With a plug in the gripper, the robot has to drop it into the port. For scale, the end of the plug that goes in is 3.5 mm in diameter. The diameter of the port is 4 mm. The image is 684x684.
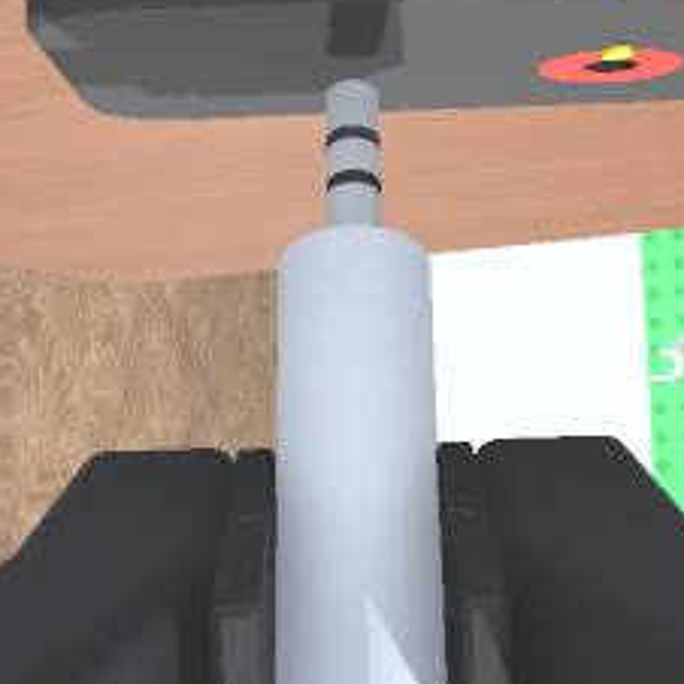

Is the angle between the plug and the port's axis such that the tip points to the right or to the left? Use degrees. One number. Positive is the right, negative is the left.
-1
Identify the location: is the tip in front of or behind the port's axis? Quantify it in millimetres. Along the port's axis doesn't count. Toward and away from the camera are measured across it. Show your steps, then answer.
Tip at (352, 89), port at (610, 65)
Gap along the axis ≈ 1.7 mm
Pushed straight in, it lands at (351, 64)
Its miss has a component of 12.9 px toward the viewer
Scale that way ≈ 3.23 px/mm
Offset = 12.9 / 3.23 = 4.0 mm
=> in front, 4.0 mm
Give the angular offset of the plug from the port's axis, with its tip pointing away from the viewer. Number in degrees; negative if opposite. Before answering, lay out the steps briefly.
If it were straight, the plug would be seen about 78° from end-on
It's seen about 53° from end-on
Its tail end leans 78 - 53 = 25° toward the viewer, so its tip points away from the viewer
=> 25
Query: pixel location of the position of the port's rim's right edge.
(639, 64)
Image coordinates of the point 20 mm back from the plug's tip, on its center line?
(355, 349)
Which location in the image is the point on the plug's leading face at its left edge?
(333, 90)
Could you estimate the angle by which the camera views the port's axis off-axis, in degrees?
78°
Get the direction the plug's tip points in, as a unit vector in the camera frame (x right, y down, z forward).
[-0.01, -0.83, 0.56]
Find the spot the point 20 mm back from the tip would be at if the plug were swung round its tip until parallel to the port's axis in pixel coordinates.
(361, 388)
